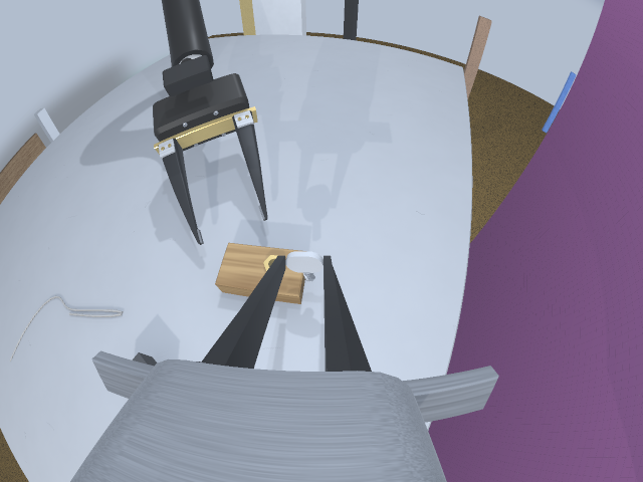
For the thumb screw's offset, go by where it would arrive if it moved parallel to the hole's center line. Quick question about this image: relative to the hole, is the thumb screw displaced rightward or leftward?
It's displaced rightward.
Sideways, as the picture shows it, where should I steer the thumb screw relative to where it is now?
Further left
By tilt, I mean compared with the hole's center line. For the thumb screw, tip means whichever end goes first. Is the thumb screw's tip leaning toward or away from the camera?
It's leaning toward the camera.
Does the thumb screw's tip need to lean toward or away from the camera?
It needs to lean away from the camera.
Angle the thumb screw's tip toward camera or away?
away
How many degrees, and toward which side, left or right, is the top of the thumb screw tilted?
7 degrees, left
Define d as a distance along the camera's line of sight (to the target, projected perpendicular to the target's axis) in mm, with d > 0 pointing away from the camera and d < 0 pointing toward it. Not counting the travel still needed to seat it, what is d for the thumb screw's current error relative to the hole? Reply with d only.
-19
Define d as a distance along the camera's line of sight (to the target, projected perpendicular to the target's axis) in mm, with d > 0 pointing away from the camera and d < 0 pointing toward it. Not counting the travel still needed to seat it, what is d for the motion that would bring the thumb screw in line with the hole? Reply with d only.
19
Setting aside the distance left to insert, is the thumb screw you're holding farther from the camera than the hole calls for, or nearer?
Nearer
